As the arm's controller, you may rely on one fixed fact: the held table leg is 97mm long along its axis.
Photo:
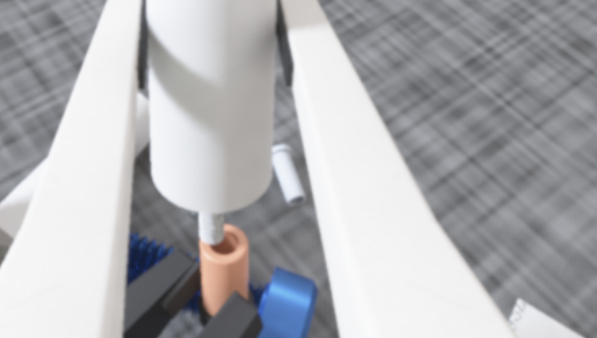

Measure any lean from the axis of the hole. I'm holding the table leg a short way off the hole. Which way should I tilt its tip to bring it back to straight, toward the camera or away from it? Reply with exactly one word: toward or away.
away
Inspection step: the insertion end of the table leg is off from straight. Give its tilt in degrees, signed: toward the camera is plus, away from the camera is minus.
3°
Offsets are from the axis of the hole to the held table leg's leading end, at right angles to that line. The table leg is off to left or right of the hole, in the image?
Left
